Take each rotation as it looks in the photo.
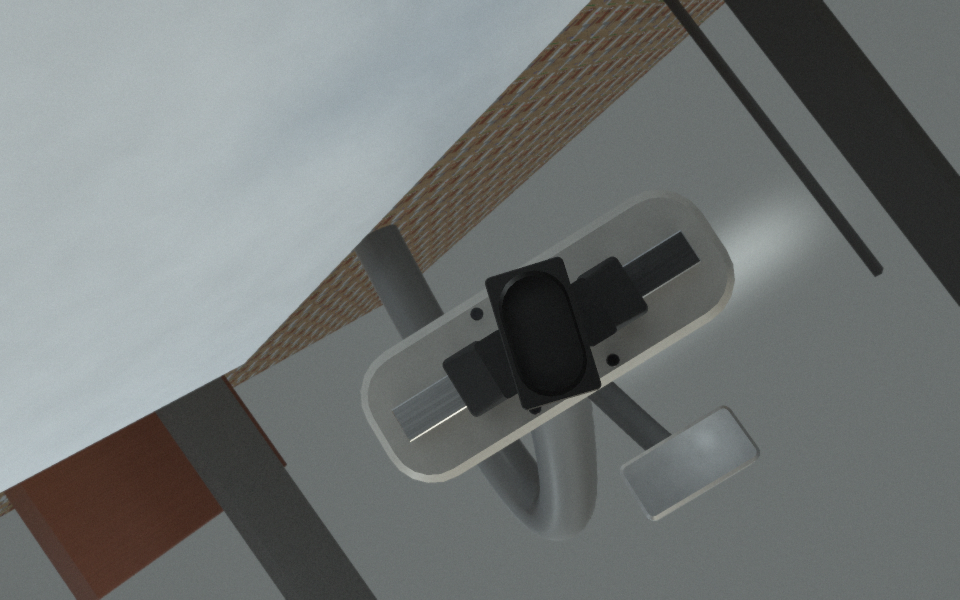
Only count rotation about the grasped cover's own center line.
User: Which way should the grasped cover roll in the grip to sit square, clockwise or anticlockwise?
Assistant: anticlockwise
